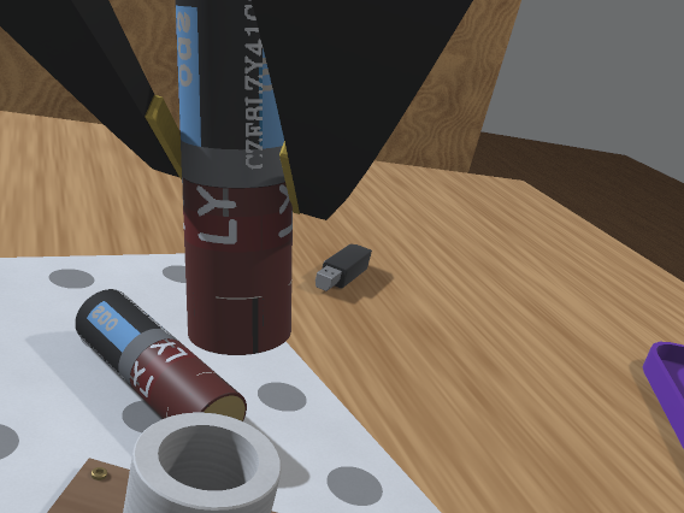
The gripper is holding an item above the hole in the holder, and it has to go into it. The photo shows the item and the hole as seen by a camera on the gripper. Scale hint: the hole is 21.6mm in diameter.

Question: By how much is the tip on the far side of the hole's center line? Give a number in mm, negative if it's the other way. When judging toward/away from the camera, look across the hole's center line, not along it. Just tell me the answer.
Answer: 4.0
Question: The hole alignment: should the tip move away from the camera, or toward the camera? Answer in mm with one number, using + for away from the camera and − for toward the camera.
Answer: -4.0
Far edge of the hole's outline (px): (215, 426)
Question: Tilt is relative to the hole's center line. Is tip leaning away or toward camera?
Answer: toward
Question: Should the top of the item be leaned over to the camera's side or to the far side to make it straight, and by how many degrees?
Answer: To the camera's side, 2.9 degrees.
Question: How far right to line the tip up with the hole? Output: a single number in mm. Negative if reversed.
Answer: -1.0
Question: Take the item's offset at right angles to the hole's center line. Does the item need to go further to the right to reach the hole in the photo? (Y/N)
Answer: N
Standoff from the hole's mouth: 28.5 mm
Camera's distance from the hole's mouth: 16.9 cm
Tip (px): (240, 333)
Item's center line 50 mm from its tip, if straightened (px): (290, 95)
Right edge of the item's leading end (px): (291, 333)
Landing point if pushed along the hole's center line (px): (216, 445)
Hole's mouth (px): (209, 456)
